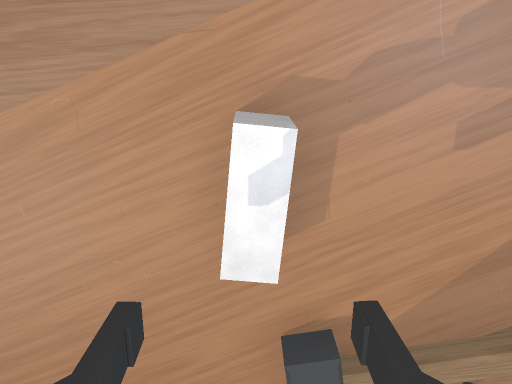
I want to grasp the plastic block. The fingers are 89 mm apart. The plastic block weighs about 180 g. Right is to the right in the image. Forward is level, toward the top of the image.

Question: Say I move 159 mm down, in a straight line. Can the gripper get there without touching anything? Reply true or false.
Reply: false
